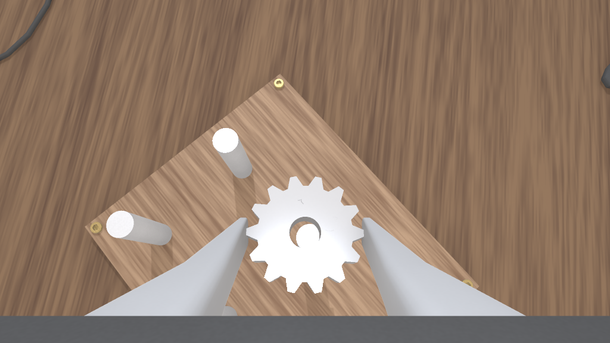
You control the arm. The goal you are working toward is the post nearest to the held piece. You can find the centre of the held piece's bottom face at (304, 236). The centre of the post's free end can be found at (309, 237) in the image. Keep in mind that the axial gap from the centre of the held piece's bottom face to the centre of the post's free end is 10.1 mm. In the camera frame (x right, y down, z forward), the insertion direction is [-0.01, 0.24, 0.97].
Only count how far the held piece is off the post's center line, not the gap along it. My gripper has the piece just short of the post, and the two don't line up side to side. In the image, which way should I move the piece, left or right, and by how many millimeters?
Right, 2.5 mm
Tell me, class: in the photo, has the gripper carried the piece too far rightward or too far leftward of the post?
It has carried it too far leftward.
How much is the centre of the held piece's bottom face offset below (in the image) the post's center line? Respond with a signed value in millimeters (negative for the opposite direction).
0.1
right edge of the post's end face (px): (323, 237)
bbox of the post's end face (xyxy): [296, 223, 323, 251]
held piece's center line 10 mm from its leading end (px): (305, 233)
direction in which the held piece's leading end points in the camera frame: [-0.02, 0.27, 0.96]
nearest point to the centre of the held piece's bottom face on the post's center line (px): (310, 235)
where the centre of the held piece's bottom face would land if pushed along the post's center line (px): (304, 237)
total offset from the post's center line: 2.5 mm
